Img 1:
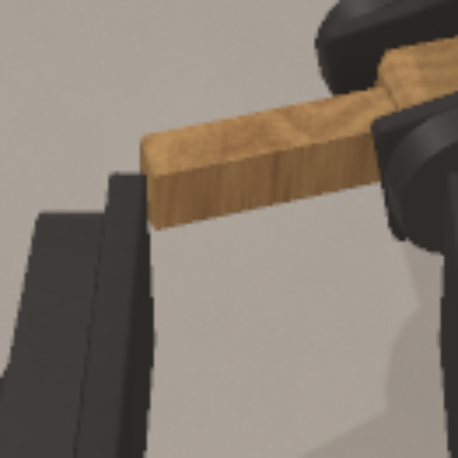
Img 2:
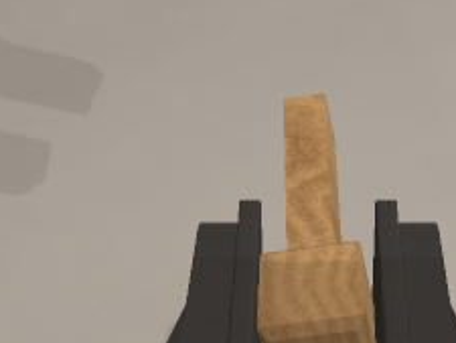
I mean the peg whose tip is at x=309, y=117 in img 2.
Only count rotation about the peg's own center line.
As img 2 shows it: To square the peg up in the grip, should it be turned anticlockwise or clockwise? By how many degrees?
clockwise, 10 degrees
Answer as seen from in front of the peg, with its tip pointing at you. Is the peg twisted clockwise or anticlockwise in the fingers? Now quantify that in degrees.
clockwise, 10 degrees
